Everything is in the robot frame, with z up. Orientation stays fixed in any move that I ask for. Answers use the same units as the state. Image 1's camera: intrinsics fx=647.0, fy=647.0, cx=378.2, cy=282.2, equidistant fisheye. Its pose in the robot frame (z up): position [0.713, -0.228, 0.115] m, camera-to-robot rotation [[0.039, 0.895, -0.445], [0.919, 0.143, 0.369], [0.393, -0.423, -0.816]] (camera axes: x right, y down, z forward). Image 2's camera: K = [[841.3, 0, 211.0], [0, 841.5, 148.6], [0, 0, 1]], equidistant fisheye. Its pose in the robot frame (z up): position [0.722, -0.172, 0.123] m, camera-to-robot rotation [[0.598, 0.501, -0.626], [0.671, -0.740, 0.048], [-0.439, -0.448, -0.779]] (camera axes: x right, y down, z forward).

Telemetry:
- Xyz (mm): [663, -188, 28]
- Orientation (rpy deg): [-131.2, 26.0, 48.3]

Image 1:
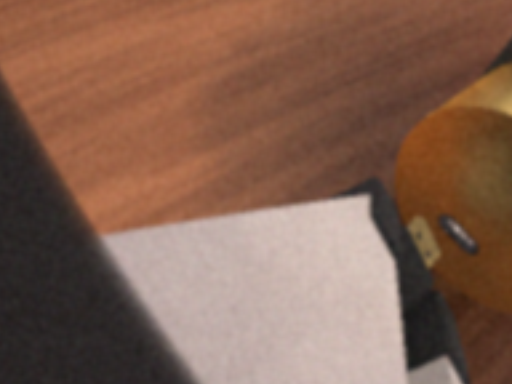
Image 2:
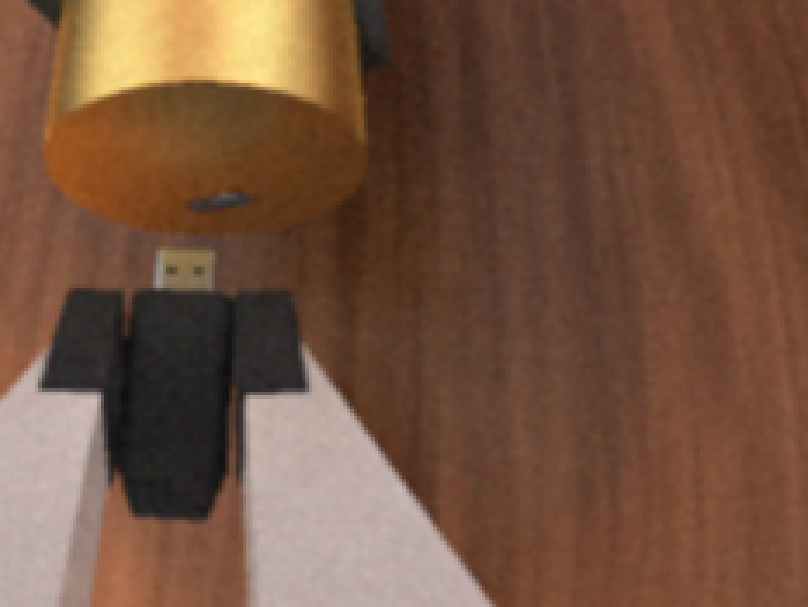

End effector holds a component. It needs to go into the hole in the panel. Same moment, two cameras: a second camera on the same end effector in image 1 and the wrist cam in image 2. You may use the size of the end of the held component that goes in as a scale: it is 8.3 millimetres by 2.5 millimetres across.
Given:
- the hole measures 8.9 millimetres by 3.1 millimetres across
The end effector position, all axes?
[663, -188, 28]
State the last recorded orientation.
[-131.2, 26.0, 48.3]
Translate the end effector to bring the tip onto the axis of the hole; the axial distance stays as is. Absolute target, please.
[665, -185, 25]
